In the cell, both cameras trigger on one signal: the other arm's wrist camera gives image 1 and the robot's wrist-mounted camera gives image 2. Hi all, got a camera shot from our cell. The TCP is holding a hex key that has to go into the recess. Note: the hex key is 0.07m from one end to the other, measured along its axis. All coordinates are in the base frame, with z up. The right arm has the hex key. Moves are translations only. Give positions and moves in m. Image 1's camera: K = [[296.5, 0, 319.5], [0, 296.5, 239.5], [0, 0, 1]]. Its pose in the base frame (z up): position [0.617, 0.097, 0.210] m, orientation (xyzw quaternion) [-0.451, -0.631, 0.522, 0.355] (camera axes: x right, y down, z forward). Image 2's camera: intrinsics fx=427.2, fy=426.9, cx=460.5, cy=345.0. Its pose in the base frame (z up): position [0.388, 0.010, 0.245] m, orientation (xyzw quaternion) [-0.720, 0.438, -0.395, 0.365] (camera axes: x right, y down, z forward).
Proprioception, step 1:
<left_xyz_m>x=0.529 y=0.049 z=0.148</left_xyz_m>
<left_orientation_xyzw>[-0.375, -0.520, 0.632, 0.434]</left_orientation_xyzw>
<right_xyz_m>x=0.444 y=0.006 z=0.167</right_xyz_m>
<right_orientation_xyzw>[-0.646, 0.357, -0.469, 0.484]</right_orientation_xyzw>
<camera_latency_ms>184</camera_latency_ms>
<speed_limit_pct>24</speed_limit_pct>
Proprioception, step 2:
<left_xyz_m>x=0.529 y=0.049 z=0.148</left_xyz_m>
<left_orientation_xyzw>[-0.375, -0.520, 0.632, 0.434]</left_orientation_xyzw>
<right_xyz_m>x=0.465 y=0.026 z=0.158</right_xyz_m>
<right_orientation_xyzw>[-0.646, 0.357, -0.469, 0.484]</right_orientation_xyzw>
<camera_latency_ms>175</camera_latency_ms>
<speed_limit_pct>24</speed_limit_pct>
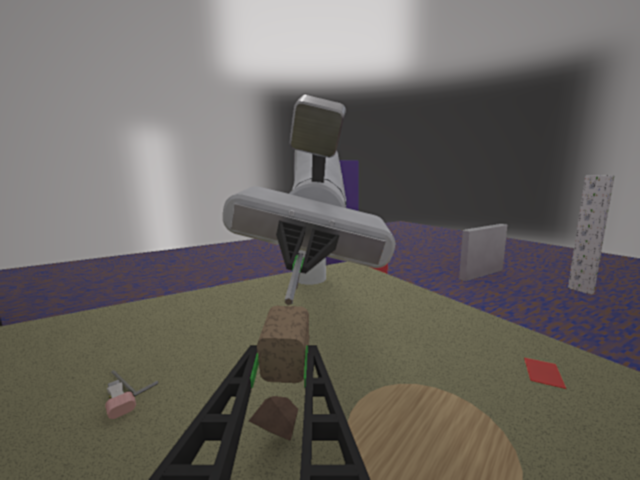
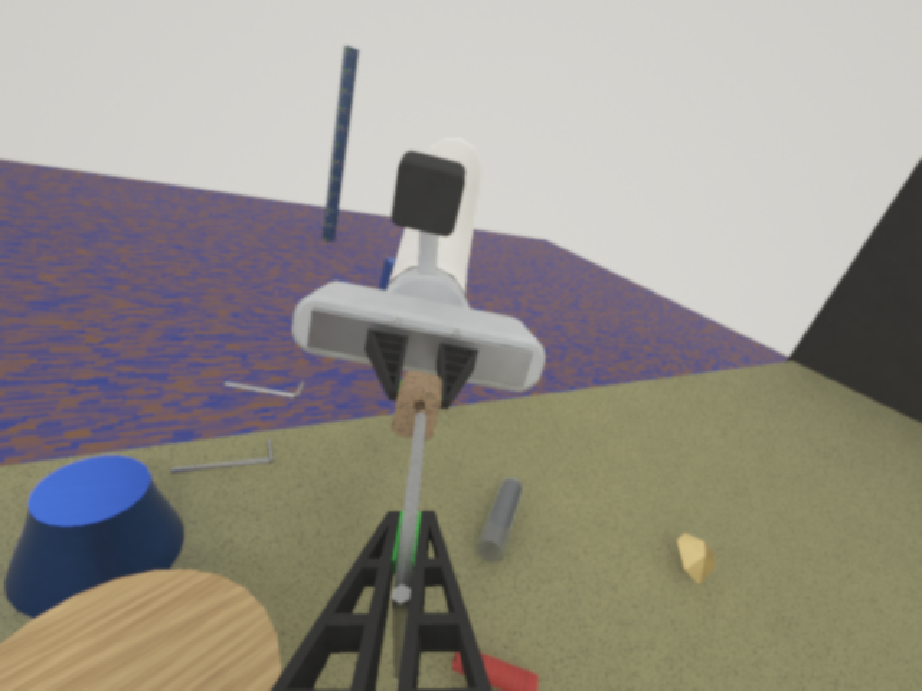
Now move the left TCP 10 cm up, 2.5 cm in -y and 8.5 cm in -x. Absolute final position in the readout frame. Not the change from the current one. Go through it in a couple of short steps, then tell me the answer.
Now at x=0.529 y=0.049 z=0.148
Move by x=-0.085 y=-0.025 z=0.100
x: 0.529 - 0.085 = 0.444
y: 0.049 - 0.025 = 0.024
z: 0.148 + 0.100 = 0.248
Answer: x=0.444 y=0.024 z=0.248
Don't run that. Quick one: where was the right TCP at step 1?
x=0.444 y=0.006 z=0.167
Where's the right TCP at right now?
x=0.465 y=0.026 z=0.158
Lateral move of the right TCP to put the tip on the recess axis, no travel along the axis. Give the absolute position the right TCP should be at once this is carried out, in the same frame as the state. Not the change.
x=0.464 y=0.027 z=0.157
